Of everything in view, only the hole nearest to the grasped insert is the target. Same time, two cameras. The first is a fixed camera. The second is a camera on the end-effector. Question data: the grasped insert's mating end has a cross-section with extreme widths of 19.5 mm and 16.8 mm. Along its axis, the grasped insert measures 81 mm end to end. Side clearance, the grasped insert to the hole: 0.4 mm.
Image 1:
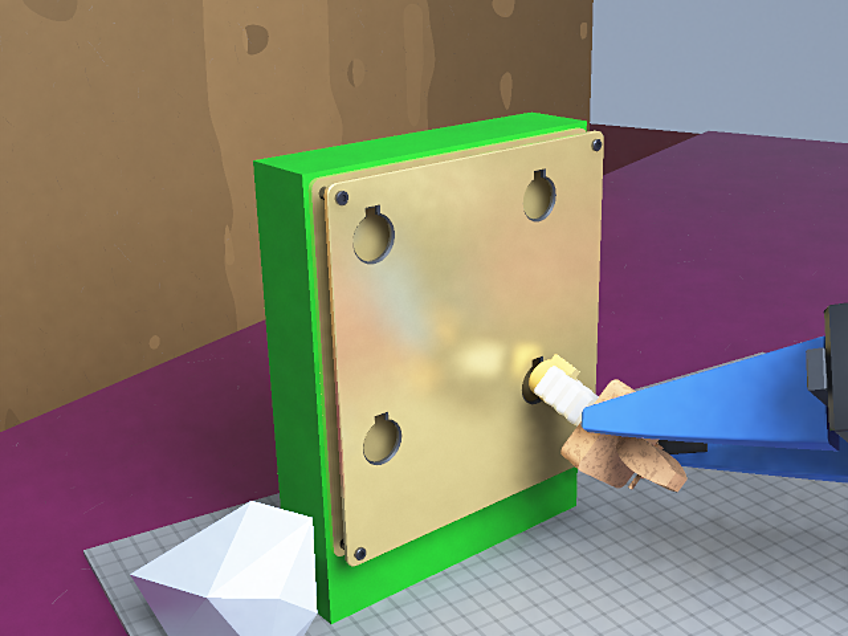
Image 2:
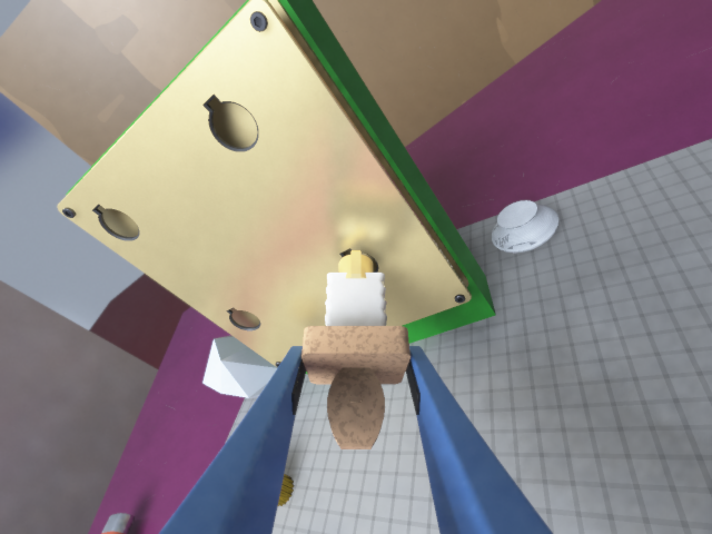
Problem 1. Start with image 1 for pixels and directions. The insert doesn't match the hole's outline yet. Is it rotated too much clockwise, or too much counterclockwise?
It's rotated too much clockwise.
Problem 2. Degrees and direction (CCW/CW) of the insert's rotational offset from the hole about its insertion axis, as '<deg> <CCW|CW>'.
36.2 CW
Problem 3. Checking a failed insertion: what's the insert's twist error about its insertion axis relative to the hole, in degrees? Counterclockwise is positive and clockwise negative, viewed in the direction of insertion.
-36.2°
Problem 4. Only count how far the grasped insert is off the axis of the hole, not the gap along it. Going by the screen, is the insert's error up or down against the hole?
The error is up on the screen.
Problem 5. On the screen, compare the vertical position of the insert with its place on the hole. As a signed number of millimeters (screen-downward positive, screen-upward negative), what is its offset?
-4.2 mm
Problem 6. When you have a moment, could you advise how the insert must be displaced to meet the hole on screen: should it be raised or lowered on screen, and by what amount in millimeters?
Lowered, 4.2 mm
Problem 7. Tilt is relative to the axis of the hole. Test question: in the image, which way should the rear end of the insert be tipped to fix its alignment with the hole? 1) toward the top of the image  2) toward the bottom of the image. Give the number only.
1
